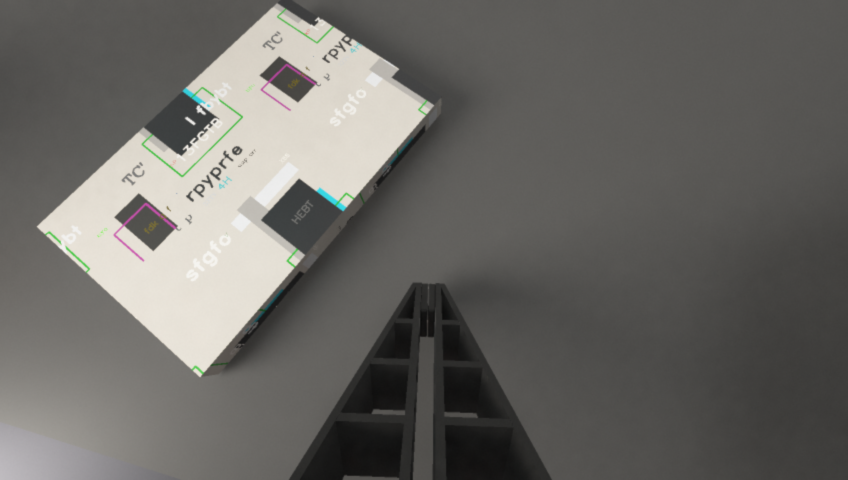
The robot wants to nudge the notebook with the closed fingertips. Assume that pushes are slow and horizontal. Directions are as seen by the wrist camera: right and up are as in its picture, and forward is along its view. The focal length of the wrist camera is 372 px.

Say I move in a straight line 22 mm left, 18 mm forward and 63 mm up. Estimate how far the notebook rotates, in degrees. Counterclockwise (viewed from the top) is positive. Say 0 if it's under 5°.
15

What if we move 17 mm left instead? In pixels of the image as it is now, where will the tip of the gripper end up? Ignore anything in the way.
(379, 296)

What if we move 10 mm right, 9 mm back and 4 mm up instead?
(458, 289)
